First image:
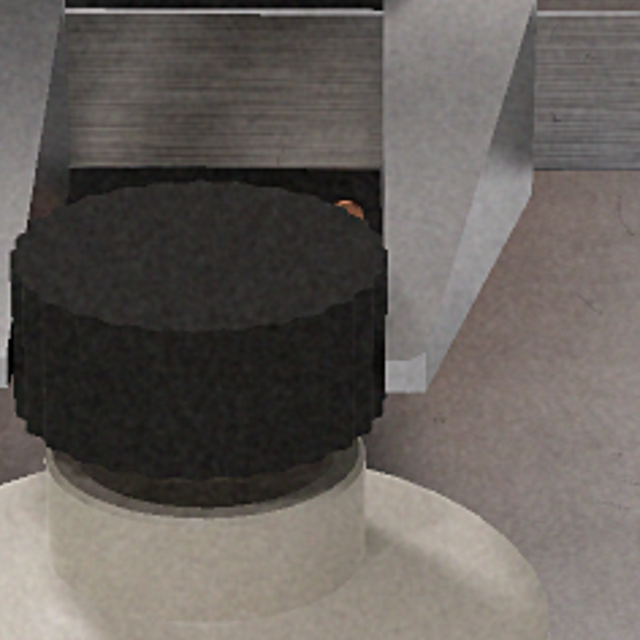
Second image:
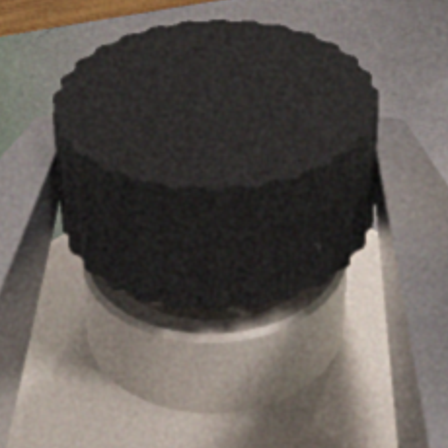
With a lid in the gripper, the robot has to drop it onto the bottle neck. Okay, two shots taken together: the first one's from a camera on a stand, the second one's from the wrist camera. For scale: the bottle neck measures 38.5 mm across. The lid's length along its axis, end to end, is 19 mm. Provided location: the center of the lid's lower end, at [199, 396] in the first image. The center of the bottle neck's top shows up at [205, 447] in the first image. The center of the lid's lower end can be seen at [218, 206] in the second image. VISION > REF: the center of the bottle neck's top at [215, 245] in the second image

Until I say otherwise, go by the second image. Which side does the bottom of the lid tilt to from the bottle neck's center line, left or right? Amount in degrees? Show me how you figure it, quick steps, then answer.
Bottom at [218, 206]
10 mm back along its center line: [217, 147]
If it were straight, that would be at [217, 147]
The difference has a component of 0.1 px left
At about 7.18 px/mm, that's 0.1 / 7.18 = 0.0 mm
Its rear end leans asin(0.0 / 10) = 0° that way
So: 0 degrees
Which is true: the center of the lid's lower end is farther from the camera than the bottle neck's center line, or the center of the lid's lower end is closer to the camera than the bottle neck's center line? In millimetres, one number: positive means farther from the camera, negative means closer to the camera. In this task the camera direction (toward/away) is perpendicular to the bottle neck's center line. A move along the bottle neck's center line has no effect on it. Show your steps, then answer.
The second image: bottom at [218, 206], bottle neck at [215, 245]
The first image: bottom at [199, 396], bottle neck at [205, 447]
Let g be the gap along the axis, d the offset away from the second image's camera, and s the offset to the right in the second image
s ≈ 0.6 mm
In the second image it looks 5.5 mm out along the axis: 0.79 g + 0.61 d = 5.5
In the first image it looks 6.1 mm out along the axis: 0.89 g - 0.45 d - 0.01 s = 6.1
Solving: g = 6.9 mm, d = 0.1 mm
So: +0.1
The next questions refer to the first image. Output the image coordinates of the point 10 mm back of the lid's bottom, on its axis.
[199, 319]
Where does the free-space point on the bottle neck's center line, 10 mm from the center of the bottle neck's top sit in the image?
[204, 371]
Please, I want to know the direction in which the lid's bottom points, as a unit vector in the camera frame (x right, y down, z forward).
[0.01, 0.93, 0.38]
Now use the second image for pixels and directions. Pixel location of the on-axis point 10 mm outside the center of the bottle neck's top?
[213, 188]
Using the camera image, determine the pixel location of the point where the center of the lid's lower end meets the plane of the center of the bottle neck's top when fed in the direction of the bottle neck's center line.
[219, 244]
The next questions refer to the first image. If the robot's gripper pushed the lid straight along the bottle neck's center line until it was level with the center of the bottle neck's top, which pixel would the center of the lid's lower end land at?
[200, 447]
